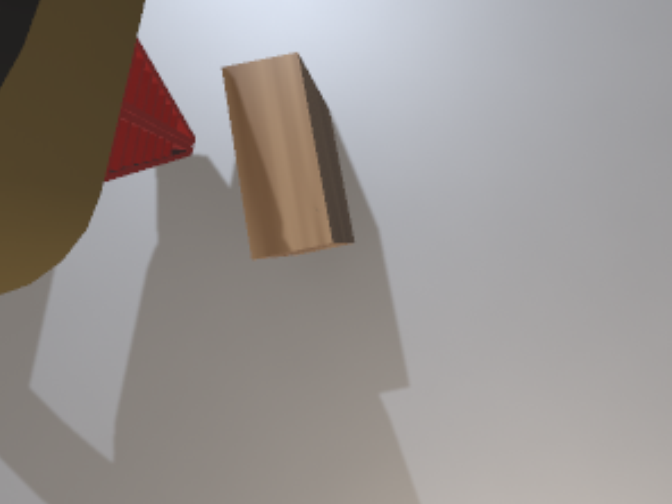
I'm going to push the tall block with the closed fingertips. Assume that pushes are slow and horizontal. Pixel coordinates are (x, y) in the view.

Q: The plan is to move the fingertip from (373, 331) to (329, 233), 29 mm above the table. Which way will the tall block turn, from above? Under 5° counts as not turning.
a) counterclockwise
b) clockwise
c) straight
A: c
